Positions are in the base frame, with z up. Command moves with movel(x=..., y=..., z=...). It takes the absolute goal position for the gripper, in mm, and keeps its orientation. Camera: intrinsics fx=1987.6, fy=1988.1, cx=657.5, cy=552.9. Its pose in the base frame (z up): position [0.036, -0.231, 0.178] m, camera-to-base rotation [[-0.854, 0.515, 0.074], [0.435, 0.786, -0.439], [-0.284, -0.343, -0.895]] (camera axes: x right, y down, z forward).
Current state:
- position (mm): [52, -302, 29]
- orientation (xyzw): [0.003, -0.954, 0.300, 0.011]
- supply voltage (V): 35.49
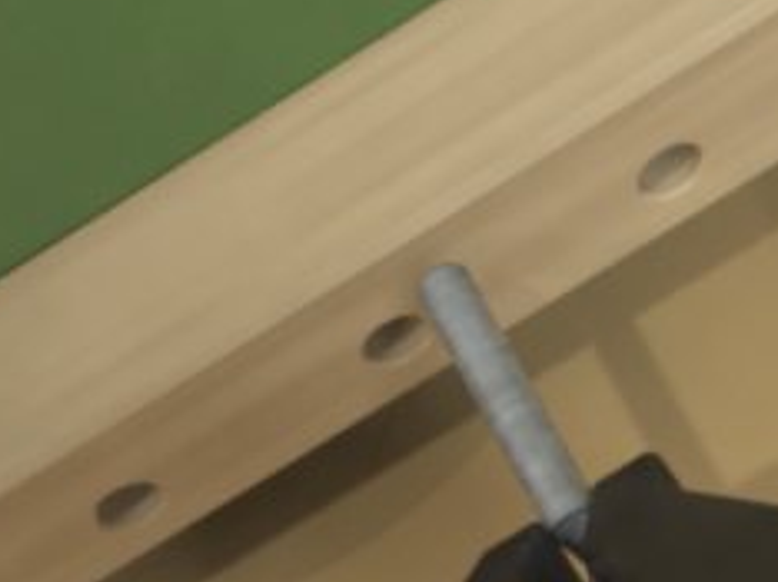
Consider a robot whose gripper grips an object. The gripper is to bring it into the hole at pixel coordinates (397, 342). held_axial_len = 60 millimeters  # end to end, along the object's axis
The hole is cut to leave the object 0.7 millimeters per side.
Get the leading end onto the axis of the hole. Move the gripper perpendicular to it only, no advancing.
movel(x=59, y=-302, z=20)
